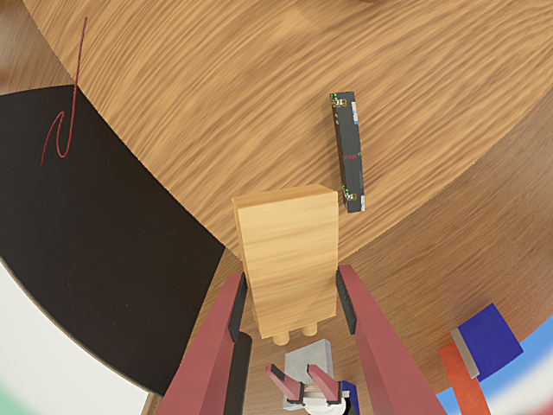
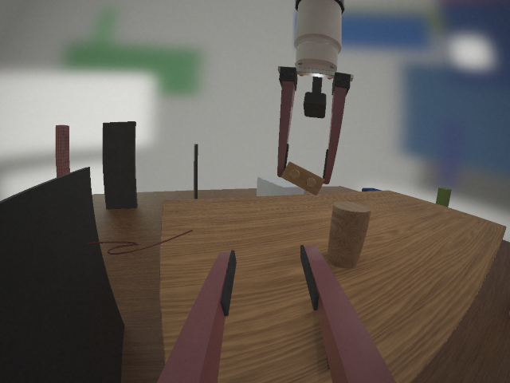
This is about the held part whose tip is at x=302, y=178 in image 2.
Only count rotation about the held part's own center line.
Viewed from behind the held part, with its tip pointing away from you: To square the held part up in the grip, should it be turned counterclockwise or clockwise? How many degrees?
clockwise, 19 degrees
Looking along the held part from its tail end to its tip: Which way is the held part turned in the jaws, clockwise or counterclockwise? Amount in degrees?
counterclockwise, 19 degrees
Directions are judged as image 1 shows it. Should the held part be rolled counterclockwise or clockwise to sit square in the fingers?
clockwise
